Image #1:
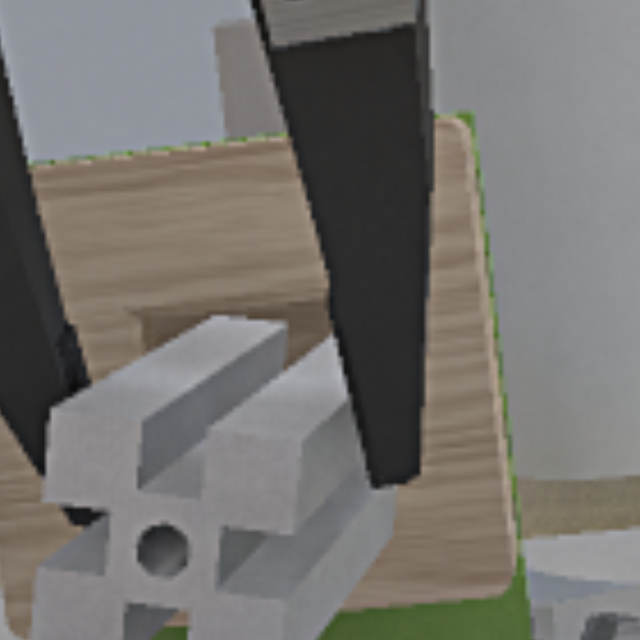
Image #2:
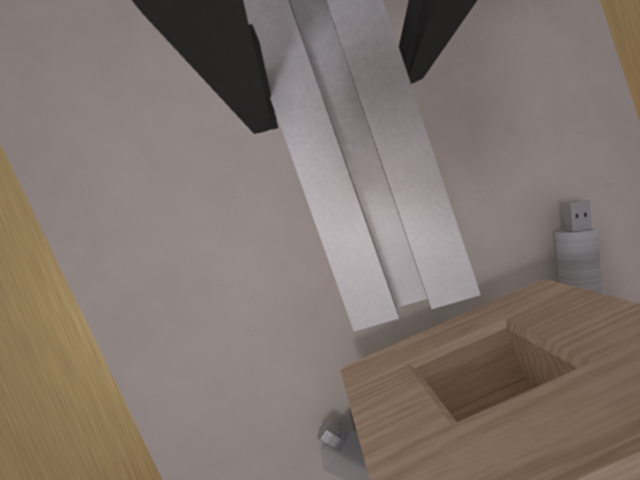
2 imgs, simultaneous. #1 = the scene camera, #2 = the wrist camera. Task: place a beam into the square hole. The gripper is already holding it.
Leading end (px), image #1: (304, 425)
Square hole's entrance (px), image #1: (247, 407)
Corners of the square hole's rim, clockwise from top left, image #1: (137, 320), (333, 298), (356, 495), (161, 515)
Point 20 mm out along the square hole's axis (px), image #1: (230, 422)
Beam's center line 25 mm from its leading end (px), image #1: (276, 450)
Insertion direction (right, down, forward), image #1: [0.15, -0.09, 0.98]
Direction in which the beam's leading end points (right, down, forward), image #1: [0.21, -0.11, 0.97]
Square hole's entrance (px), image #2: (483, 362)
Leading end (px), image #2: (409, 295)
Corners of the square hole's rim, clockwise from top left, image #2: (413, 362), (503, 322), (578, 362), (455, 416)
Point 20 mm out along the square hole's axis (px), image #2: (457, 296)
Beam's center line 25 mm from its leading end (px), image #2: (379, 208)
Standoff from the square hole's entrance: 25.1 mm
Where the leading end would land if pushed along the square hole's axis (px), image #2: (443, 378)
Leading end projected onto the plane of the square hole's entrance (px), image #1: (320, 406)
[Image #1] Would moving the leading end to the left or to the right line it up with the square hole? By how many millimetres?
11.8 mm left
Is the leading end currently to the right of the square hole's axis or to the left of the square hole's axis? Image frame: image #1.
Right
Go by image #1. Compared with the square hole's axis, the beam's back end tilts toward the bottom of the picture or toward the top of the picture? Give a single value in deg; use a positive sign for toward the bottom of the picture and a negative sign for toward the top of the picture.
1
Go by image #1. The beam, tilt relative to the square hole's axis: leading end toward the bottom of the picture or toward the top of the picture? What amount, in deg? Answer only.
1 deg up
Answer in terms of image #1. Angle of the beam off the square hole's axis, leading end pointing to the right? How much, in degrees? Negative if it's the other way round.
3
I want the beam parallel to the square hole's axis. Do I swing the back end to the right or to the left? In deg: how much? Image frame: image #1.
3 deg right
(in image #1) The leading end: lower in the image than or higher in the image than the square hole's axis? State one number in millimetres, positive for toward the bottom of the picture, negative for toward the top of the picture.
-0.5
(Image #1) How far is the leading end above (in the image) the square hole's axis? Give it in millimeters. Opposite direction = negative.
0.5
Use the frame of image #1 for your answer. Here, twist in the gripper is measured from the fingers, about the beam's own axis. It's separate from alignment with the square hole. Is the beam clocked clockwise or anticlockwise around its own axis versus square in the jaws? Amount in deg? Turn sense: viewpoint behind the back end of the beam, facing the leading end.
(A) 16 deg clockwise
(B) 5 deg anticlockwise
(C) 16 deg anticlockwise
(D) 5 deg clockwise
A
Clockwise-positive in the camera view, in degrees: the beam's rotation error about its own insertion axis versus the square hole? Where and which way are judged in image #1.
13°
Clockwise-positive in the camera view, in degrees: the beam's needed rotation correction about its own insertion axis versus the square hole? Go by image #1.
-13°
